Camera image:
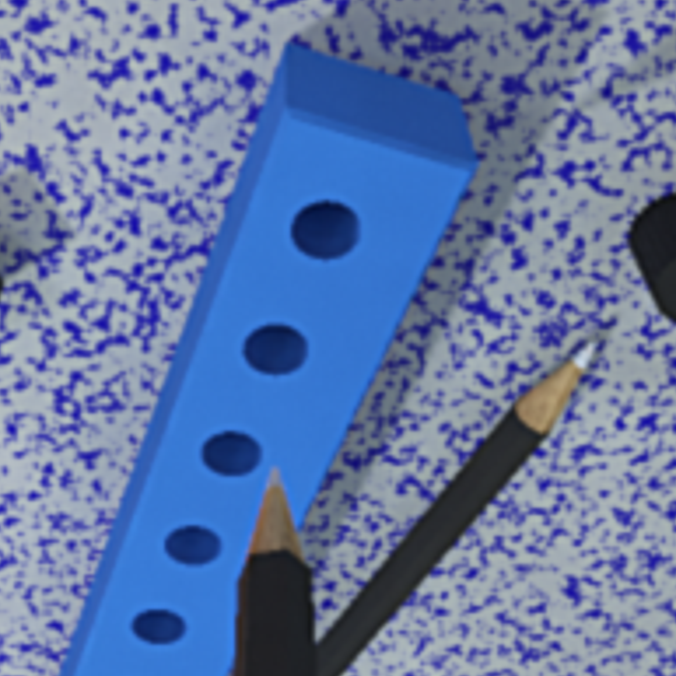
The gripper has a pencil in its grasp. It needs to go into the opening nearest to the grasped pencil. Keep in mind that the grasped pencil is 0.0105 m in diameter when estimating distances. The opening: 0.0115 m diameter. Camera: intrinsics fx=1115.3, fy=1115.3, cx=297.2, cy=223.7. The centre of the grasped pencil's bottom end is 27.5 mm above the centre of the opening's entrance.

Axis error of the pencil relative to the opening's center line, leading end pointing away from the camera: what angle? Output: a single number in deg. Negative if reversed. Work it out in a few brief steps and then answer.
Leading end at x=275, y=469
30 mm back along its center line: x=274, y=626
If it were straight, that would be at x=273, y=637
The difference has a component of 10.2 px towards the camera
At about 5.01 px/mm, that's 10.2 / 5.01 = 2.0 mm
Its rear end leans asin(2.0 / 30) = 4° that way, so its leading end points away from the camera
=> +4
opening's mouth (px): x=275, y=350
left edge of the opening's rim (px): x=242, y=349
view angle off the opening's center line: 39°
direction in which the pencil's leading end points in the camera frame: [-0.02, -0.48, 0.88]
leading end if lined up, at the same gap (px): x=274, y=465
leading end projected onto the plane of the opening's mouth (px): x=276, y=354
